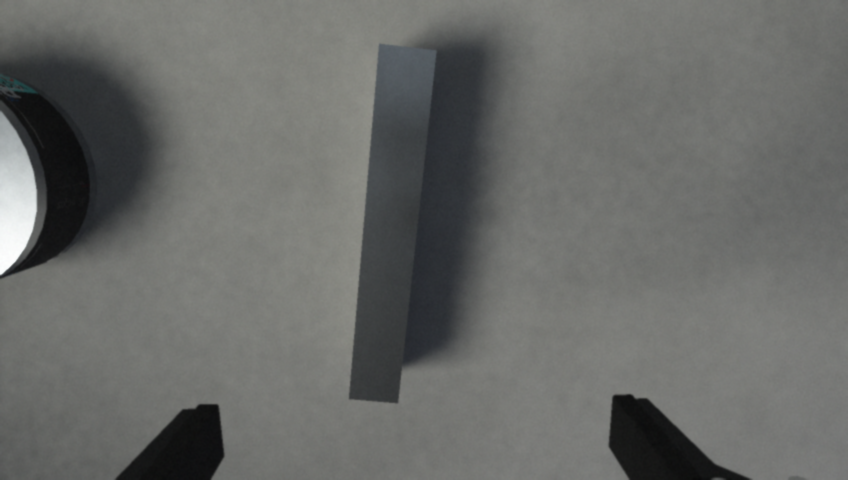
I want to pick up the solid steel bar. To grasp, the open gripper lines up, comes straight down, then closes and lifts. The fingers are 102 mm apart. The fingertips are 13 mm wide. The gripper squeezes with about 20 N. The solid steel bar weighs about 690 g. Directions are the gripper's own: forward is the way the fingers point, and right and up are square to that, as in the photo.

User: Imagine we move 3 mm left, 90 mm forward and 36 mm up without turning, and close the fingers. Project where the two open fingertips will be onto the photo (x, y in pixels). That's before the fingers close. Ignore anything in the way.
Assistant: (288, 230) and (526, 227)

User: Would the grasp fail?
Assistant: No

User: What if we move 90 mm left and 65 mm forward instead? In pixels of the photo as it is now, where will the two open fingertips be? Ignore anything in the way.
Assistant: (51, 336) and (315, 331)

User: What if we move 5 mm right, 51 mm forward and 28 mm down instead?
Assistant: (294, 416) and (563, 410)

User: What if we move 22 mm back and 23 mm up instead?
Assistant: (171, 394) and (657, 383)
